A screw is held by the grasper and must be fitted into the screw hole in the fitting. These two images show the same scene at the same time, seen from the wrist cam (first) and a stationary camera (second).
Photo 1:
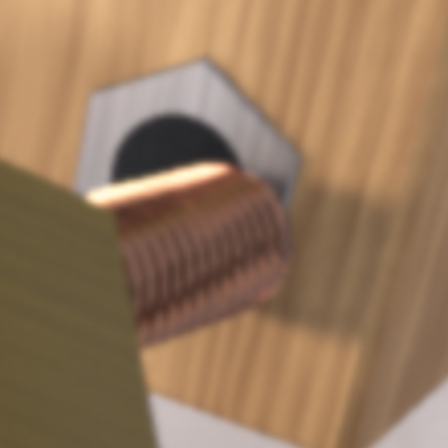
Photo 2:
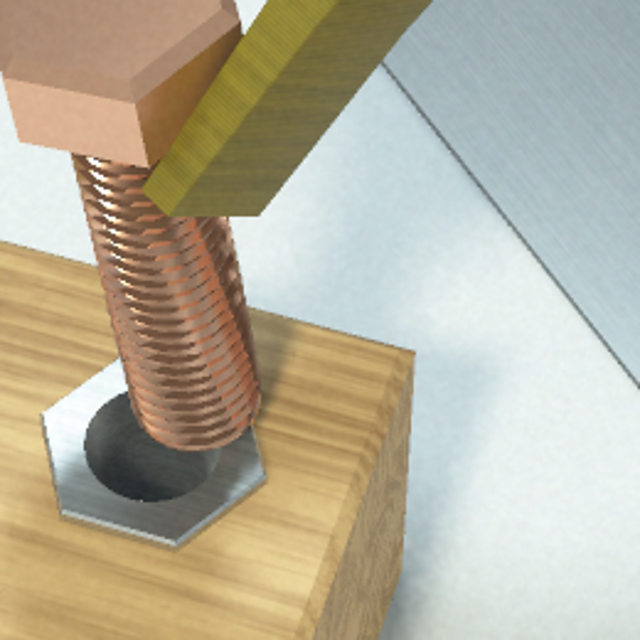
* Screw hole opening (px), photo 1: (177, 189)

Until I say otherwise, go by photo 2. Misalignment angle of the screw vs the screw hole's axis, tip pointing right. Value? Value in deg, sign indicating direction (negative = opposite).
6

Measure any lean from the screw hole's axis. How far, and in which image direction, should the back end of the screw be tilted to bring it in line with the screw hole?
6° to the right

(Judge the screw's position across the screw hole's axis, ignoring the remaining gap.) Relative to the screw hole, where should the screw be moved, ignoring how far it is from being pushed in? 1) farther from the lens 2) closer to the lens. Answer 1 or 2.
2

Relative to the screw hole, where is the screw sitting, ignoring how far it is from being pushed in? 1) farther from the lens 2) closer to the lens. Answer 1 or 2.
1

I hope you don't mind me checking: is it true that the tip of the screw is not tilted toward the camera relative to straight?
Yes

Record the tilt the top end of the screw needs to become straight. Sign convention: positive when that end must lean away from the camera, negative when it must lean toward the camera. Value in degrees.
2°
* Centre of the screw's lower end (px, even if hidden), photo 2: (198, 398)
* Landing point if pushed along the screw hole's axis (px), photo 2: (198, 403)
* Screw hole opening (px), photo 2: (152, 443)
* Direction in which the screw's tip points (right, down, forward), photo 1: [0.57, -0.26, 0.78]
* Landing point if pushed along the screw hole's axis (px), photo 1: (230, 238)
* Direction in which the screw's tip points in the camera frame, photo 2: [0.13, 0.63, 0.77]
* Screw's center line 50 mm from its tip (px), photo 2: (142, 151)
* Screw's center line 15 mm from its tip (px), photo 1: (158, 260)
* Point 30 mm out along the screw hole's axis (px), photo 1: (38, 260)

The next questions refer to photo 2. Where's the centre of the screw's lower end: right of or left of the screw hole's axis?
Right
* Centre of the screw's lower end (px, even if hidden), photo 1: (227, 240)
